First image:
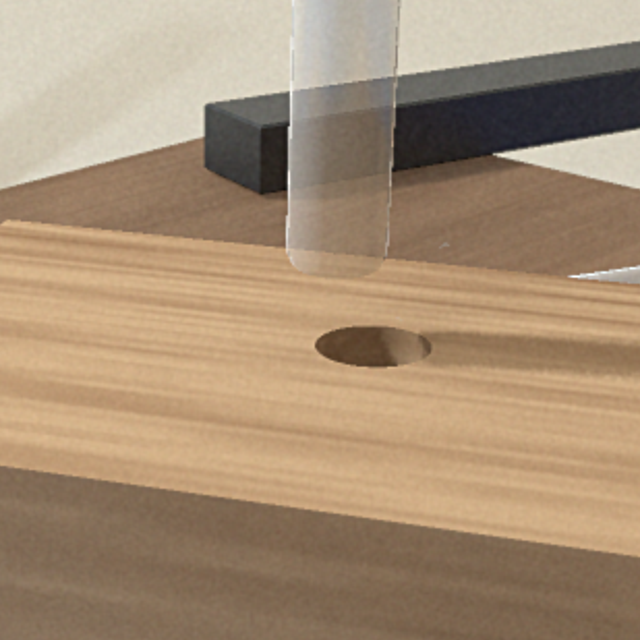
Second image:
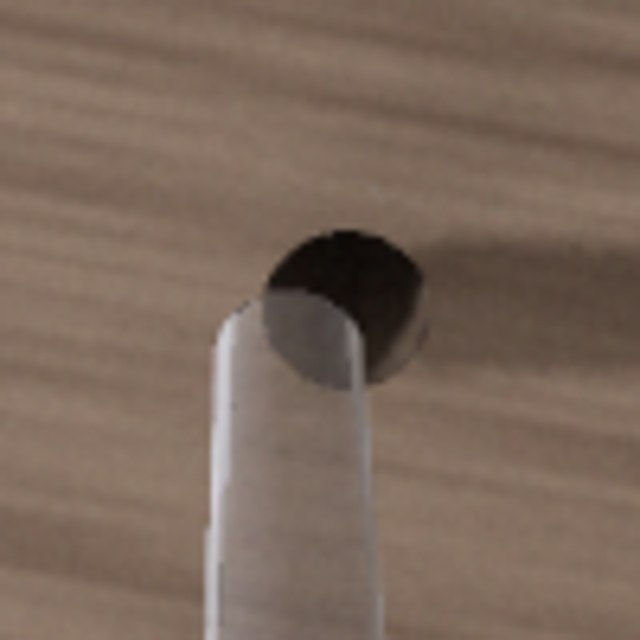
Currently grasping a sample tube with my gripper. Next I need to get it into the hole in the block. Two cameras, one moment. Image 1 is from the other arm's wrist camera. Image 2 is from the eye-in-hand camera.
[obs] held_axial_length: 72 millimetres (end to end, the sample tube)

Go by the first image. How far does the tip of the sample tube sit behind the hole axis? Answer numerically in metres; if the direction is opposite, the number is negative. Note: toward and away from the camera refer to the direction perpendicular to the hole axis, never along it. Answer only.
0.000
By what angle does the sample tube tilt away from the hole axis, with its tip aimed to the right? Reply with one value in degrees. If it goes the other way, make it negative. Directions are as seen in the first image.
-1
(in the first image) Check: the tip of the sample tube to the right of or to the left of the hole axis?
Left
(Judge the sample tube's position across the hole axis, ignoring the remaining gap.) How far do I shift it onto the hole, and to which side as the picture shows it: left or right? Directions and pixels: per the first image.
3 mm to the right
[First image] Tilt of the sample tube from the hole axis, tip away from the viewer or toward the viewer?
Away
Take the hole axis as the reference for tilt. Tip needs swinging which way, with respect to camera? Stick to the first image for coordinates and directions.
Toward the camera.
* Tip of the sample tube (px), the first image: (336, 261)
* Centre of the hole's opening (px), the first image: (373, 346)
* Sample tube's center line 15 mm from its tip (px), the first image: (343, 89)
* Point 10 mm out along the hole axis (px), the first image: (377, 235)
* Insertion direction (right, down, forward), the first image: [0.00, 0.89, 0.46]
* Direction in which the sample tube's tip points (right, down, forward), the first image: [-0.01, 0.86, 0.51]
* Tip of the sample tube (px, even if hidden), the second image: (289, 351)
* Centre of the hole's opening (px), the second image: (346, 311)
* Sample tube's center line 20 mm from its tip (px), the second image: (292, 507)
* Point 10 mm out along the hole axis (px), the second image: (348, 370)
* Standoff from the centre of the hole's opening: 0.007 m
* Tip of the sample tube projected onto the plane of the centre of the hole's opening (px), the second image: (289, 308)
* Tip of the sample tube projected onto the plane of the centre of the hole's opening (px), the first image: (334, 343)
